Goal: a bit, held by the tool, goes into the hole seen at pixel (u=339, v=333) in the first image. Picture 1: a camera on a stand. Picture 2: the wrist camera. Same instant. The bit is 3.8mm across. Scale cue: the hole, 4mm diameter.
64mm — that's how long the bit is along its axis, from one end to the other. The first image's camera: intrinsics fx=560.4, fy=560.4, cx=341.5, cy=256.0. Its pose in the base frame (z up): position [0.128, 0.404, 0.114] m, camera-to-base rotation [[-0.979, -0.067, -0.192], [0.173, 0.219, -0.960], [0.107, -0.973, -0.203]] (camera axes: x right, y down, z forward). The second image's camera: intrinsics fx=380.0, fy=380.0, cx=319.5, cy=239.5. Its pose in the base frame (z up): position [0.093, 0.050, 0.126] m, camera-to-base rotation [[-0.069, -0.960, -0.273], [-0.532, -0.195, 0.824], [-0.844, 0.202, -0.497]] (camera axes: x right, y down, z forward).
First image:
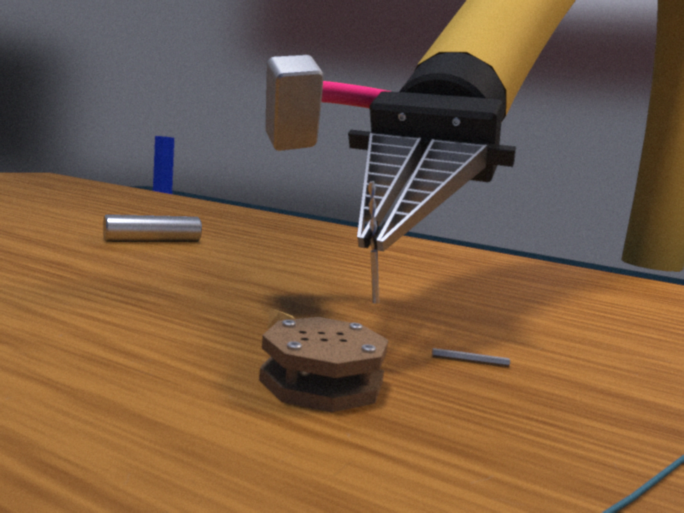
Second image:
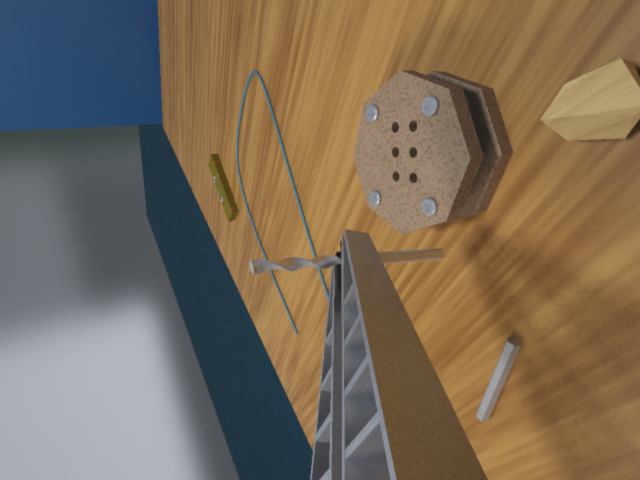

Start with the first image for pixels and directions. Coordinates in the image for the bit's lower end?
(375, 303)

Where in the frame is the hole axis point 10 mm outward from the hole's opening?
(342, 314)

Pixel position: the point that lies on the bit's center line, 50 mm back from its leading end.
(372, 209)

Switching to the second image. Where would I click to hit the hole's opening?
(413, 177)

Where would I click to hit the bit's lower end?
(440, 253)

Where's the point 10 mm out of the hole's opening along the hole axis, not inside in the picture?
(392, 181)

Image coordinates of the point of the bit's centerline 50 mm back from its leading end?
(303, 263)

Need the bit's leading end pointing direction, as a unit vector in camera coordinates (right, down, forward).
[0.87, -0.03, 0.50]

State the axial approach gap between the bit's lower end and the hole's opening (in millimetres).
10 mm

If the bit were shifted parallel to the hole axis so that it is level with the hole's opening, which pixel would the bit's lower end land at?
(460, 247)

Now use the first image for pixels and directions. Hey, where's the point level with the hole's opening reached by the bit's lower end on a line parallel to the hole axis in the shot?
(373, 321)

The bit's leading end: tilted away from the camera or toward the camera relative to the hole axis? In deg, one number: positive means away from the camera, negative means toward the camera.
+4.7

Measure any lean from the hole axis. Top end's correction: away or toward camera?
away

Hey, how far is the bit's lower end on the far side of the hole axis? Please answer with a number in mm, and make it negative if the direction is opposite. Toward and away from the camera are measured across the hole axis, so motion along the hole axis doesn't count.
+26

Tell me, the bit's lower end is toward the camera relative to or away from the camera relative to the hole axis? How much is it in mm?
away, 26 mm

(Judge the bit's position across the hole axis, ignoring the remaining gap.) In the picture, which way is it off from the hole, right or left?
right

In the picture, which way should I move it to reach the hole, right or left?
left

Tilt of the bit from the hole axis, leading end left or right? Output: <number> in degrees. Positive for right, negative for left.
+8.7

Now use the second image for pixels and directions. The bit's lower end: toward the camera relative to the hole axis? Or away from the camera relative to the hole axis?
toward

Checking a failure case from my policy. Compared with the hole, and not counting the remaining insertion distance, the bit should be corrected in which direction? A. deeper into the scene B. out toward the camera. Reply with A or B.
A
